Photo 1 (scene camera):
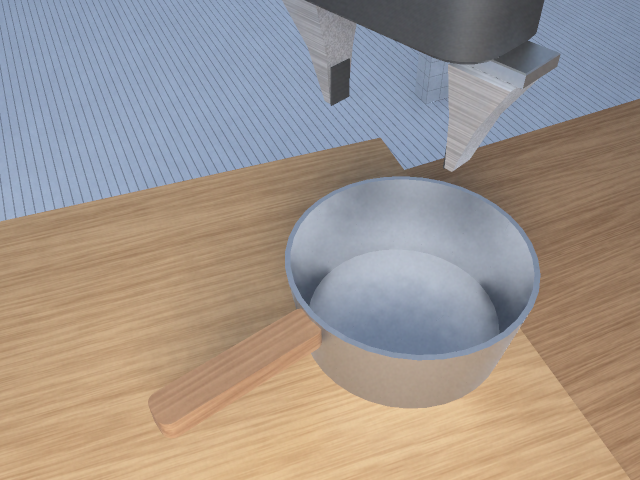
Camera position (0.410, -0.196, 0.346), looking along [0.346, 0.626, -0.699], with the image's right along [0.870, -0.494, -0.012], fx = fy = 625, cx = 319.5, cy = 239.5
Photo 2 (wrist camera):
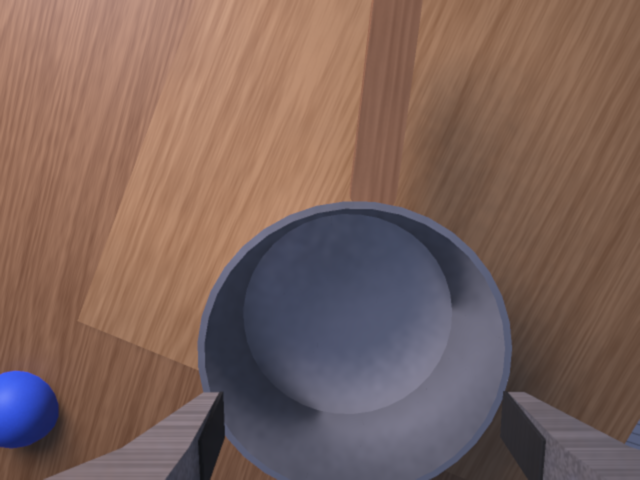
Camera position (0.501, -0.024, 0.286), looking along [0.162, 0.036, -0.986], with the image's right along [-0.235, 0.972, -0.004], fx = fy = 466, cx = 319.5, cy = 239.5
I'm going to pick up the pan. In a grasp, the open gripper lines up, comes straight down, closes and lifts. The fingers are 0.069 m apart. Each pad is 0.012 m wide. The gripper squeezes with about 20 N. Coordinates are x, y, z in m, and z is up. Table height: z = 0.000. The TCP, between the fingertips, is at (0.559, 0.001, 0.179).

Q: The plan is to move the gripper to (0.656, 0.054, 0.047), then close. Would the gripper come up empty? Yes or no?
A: Yes
